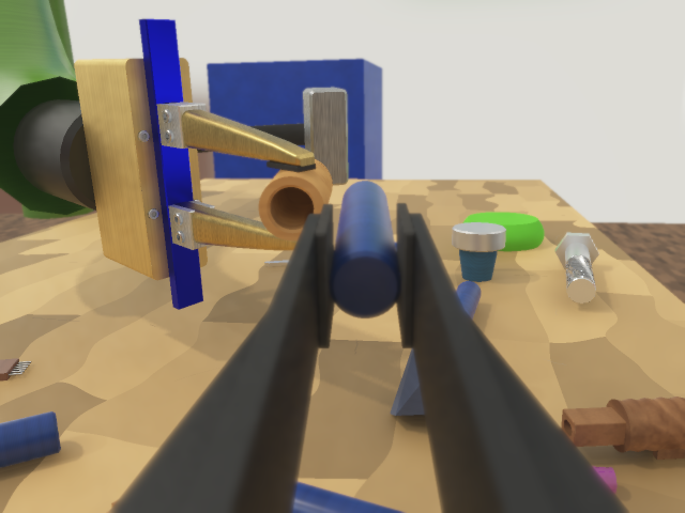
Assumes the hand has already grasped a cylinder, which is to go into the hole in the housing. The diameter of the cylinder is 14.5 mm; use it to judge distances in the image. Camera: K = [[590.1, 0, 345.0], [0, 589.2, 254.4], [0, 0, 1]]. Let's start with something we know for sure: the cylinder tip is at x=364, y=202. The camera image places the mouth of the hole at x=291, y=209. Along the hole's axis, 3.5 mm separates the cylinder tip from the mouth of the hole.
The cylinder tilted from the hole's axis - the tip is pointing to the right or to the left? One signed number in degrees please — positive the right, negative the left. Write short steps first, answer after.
Tip at x=364, y=202
50 mm back along its center line: x=364, y=247
If it were straight, that would be at x=361, y=251
The difference has a component of 3.5 px to the right
At about 4.12 px/mm, that's 3.5 / 4.12 = 0.8 mm
Its rear end leans asin(0.8 / 50) = 1° that way, so its tip points to the left
Answer: -1
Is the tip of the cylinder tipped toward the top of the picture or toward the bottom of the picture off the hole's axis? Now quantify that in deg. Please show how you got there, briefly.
Tip at x=364, y=202
50 mm back along its center line: x=364, y=247
If it were straight, that would be at x=361, y=251
The difference has a component of 3.9 px toward the top of the picture
At about 3.91 px/mm, that's 3.9 / 3.91 = 1.0 mm
Its rear end leans asin(1.0 / 50) = 1° that way, so its tip points toward the bottom of the picture
Answer: Down, 1°
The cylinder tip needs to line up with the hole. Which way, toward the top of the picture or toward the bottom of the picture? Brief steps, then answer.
Tip at x=364, y=202, hole at x=291, y=209
Gap along the axis ≈ 3.5 mm
Pushed straight in, it lands at x=364, y=199
Its miss has a component of 10.3 px toward the top of the picture
Scale that way ≈ 2.94 px/mm
Offset = 10.3 / 2.94 = 3.5 mm
Answer: Down
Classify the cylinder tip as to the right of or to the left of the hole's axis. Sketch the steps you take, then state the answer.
Tip at x=364, y=202, hole at x=291, y=209
Gap along the axis ≈ 3.5 mm
Pushed straight in, it lands at x=364, y=199
Its miss has a component of 73.4 px to the right
Scale that way ≈ 3.02 px/mm
Offset = 73.4 / 3.02 = 24.3 mm
Answer: Right
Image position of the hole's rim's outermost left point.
x=269, y=209
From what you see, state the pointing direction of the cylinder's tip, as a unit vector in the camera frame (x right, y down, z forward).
[0.03, -0.30, 0.95]
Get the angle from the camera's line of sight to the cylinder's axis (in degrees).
13°
